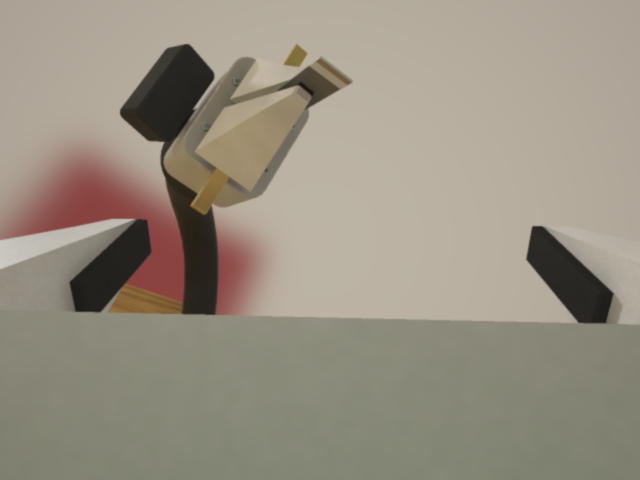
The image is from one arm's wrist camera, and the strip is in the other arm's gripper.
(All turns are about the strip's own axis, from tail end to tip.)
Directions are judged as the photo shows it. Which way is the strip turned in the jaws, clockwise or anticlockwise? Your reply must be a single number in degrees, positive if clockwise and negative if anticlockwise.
-4.8
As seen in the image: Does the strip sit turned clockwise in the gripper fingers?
No
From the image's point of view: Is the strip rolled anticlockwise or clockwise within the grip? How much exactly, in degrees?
Anticlockwise, 4.8°
